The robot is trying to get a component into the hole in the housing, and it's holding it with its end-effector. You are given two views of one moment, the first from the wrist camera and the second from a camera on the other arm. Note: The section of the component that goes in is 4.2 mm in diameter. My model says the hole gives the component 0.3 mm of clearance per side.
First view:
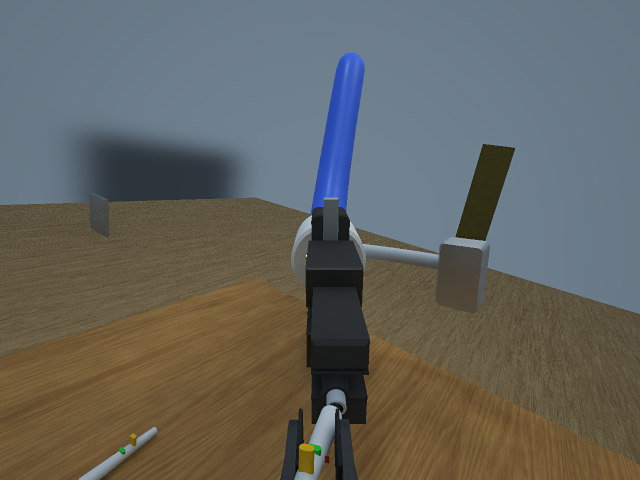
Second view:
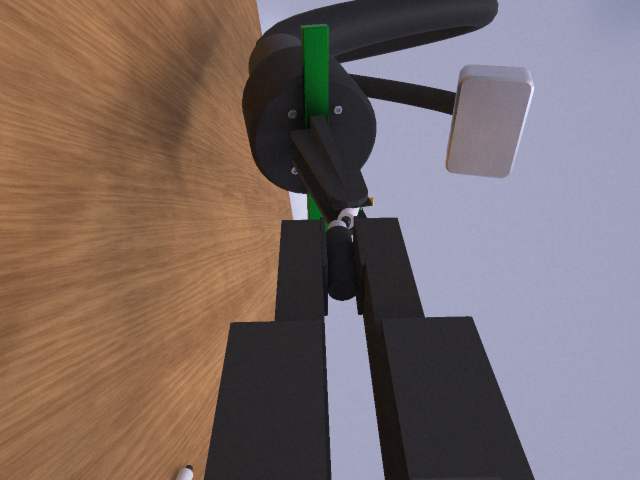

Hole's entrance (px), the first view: (336, 409)
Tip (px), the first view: (334, 408)
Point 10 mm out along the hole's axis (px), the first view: (338, 431)
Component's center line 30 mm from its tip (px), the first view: (310, 468)
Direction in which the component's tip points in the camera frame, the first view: [0.26, -0.04, 0.96]
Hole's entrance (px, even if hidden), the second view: (337, 227)
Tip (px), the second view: (344, 224)
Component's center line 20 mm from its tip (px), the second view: (351, 209)
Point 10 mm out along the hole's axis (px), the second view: (335, 212)
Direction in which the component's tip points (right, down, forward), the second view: [-0.21, 0.37, -0.91]
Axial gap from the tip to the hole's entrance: 2.7 mm
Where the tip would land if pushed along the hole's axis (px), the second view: (344, 228)
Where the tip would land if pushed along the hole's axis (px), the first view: (334, 402)

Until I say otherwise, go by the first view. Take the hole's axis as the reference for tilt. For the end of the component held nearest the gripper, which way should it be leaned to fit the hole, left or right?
right

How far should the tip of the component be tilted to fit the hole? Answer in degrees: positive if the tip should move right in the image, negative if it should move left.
-14.4°

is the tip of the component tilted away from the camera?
yes

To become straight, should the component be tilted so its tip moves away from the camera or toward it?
It should be tilted so its tip moves toward the camera.

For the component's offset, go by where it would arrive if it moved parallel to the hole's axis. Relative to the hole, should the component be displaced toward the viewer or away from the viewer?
Away from the viewer

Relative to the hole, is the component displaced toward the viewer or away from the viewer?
Toward the viewer

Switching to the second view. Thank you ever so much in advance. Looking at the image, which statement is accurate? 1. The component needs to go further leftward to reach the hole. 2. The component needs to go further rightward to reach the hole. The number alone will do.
1
